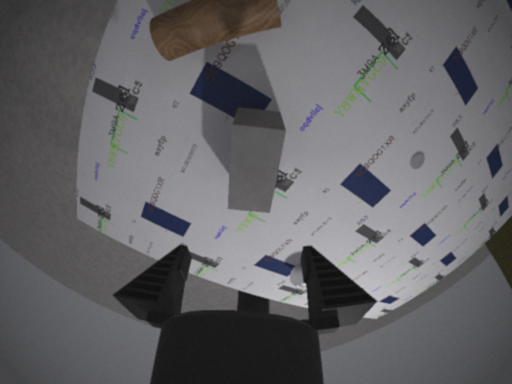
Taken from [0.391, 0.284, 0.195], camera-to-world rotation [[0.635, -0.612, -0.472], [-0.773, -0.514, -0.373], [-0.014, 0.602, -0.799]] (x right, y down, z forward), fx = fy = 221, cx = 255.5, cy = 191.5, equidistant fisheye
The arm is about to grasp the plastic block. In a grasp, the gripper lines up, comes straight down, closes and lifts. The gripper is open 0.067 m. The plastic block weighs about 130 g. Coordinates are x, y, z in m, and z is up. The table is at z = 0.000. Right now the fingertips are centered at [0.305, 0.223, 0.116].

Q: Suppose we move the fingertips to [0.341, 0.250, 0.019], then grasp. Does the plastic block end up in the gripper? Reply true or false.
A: true
